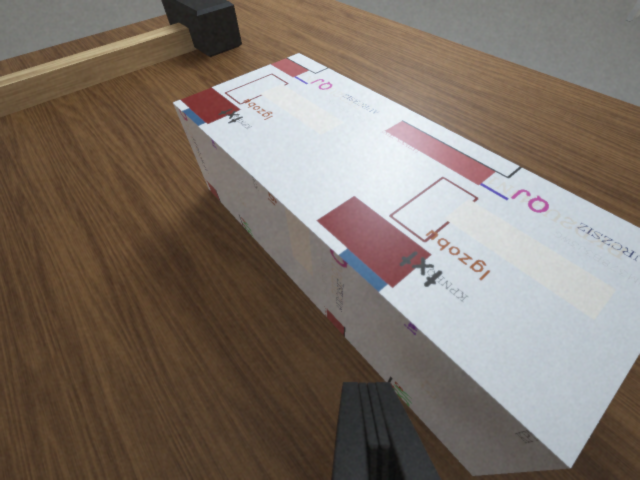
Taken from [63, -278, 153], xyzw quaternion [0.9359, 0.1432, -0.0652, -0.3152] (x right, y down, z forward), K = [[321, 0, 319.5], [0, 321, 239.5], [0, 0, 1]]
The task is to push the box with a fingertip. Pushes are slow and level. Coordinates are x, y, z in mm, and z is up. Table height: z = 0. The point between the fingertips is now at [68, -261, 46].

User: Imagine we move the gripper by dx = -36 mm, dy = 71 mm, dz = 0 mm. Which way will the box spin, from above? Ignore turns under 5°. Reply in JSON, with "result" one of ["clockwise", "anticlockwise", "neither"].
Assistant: {"result": "neither"}
